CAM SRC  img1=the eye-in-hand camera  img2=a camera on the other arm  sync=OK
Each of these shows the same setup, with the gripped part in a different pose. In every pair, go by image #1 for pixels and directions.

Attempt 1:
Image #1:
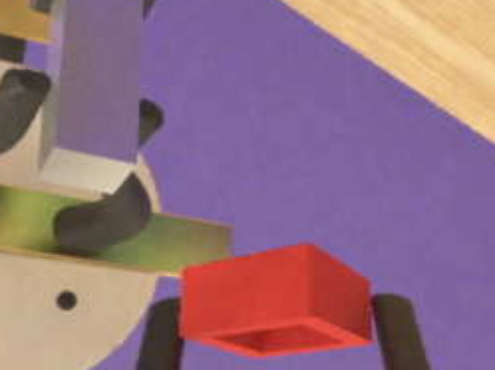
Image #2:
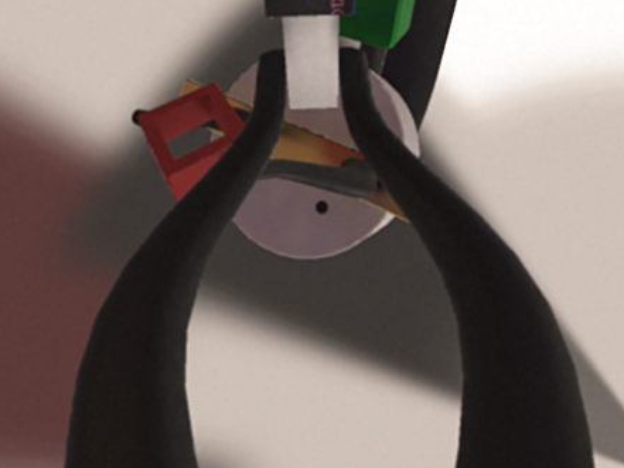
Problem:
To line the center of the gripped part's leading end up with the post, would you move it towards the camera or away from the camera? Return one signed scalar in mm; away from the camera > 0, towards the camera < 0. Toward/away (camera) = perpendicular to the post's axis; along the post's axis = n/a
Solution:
-12

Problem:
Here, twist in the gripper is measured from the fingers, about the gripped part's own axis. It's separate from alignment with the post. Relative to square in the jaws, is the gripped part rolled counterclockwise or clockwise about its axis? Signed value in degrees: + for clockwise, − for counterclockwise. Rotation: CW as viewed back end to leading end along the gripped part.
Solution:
-28

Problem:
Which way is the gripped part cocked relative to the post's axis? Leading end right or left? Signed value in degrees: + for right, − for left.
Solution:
0
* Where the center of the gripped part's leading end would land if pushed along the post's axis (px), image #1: [277, 212]
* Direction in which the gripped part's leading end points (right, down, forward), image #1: [-0.02, -0.96, 0.28]
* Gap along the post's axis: 10 mm

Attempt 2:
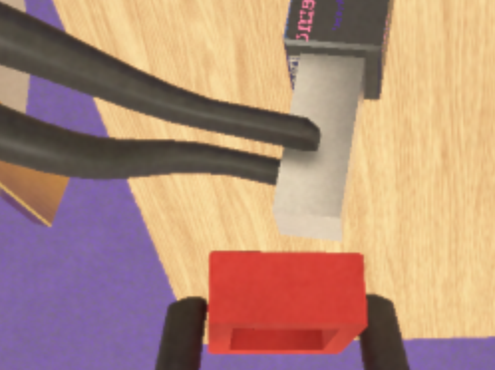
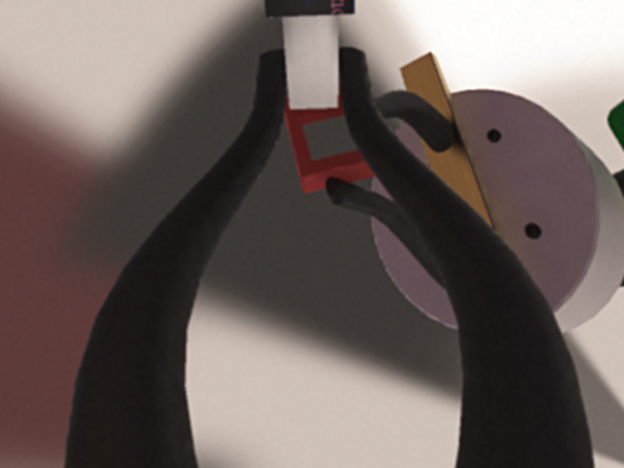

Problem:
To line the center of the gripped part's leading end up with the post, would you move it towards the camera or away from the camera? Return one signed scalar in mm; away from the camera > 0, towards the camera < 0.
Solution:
4

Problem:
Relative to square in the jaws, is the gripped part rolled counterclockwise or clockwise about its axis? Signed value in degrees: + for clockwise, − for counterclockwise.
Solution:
6

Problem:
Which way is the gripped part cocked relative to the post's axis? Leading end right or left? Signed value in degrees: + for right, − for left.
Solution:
-10
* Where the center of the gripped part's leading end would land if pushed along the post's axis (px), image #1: [290, 214]
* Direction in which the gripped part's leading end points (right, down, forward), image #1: [-0.01, -0.96, 0.28]
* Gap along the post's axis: 10 mm

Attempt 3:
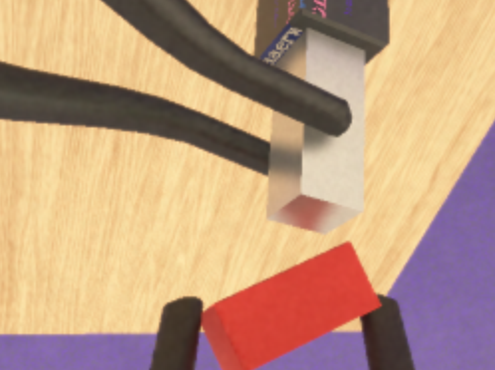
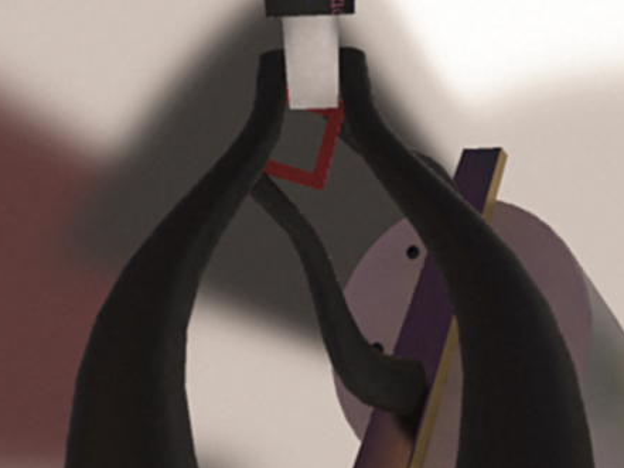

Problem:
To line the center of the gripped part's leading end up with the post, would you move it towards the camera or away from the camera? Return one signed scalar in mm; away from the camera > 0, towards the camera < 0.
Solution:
-3

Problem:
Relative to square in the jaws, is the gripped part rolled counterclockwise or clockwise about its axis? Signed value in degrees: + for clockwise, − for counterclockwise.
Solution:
14

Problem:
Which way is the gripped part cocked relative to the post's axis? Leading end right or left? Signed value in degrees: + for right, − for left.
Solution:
-28
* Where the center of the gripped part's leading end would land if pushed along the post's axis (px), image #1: [271, 221]
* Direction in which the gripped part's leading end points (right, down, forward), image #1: [-0.43, -0.90, 0.02]
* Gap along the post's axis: 10 mm

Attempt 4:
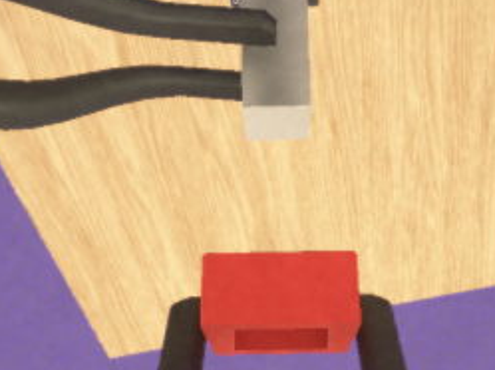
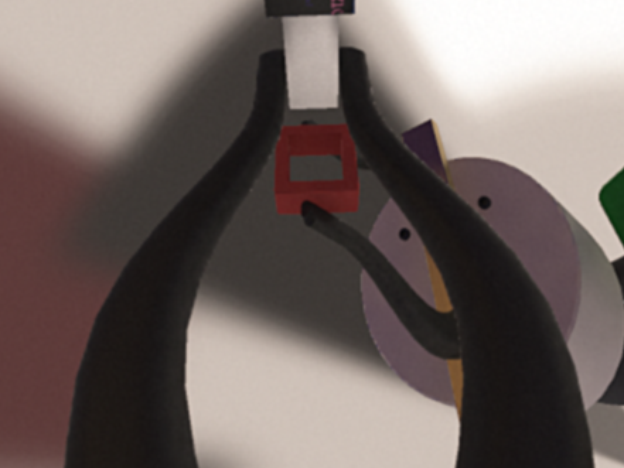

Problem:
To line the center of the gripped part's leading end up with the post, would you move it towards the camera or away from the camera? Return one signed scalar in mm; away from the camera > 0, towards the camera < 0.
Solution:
0

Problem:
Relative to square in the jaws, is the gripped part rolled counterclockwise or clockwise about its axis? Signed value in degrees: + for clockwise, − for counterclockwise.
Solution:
0

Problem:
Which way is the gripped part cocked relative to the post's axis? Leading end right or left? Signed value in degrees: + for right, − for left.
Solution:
0
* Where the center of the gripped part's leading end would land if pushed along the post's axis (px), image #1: [276, 123]
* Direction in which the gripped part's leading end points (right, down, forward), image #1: [-0.01, -0.96, 0.28]
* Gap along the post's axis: 26 mm

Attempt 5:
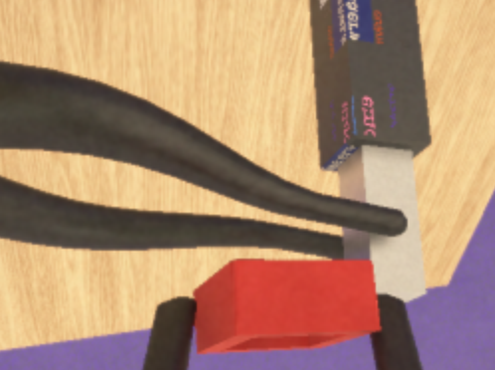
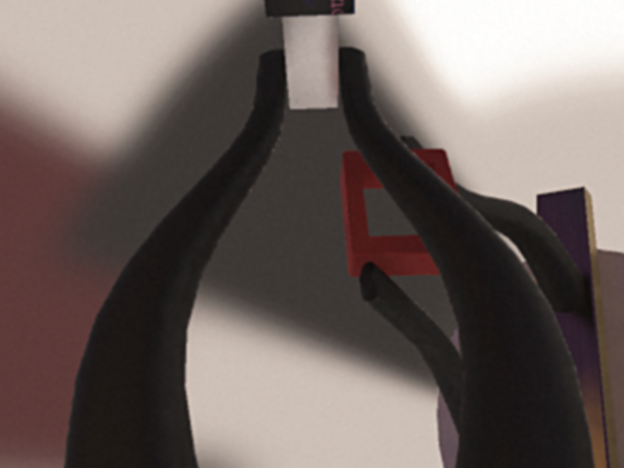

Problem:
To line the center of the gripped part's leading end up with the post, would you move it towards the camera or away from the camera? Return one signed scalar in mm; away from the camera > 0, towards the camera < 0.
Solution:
27

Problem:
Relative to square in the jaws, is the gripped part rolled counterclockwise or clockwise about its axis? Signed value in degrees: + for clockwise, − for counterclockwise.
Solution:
21

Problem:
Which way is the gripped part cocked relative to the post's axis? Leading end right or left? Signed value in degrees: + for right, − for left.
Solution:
-2
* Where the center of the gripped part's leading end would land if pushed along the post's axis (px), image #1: [277, 268]
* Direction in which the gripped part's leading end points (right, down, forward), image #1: [-0.08, -0.98, 0.19]
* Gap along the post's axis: 1 mm
